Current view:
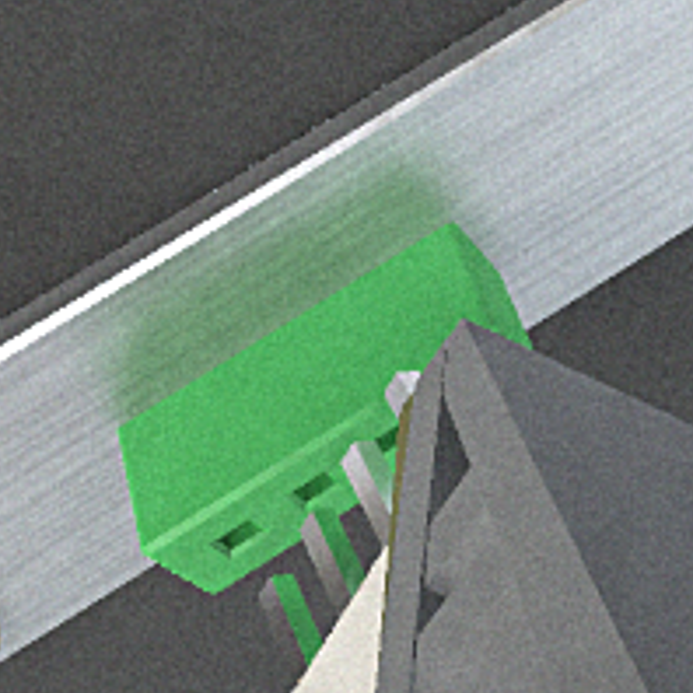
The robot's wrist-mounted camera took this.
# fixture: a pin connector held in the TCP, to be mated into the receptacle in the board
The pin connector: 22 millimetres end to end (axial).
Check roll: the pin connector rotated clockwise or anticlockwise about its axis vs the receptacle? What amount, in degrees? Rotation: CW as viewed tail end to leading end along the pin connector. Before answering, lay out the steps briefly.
Across its leading end, its midline runs from [326, 486] to [348, 484]
Matched to the receptacle, that would run from [331, 481] to [343, 490]
So it's rolled about 32° anticlockwise
=> 32° anticlockwise
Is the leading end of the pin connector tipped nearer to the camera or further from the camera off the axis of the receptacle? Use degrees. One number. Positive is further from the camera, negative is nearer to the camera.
2
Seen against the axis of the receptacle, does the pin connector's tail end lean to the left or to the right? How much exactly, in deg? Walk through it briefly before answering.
Leading end at [337, 485]
10 mm back along its center line: [415, 646]
If it were straight, that would be at [392, 663]
The difference has a component of 27.6 px to the right
At about 20.45 px/mm, that's 27.6 / 20.45 = 1.3 mm
Its tail end leans asin(1.3 / 10) = 7° that way, so its leading end points to the left
=> 7° right
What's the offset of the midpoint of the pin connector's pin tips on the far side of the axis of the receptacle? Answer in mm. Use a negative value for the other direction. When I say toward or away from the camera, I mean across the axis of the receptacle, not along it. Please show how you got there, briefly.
Leading end at [337, 485], receptacle at [353, 467]
Gap along the axis ≈ 2.7 mm
Pushed straight in, it lands at [324, 443]
Its miss has a component of 34.4 px nearer to the camera
Scale that way ≈ 8.85 px/mm
Offset = 34.4 / 8.85 = 3.9 mm
=> -3.9
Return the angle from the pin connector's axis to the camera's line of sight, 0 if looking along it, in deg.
60
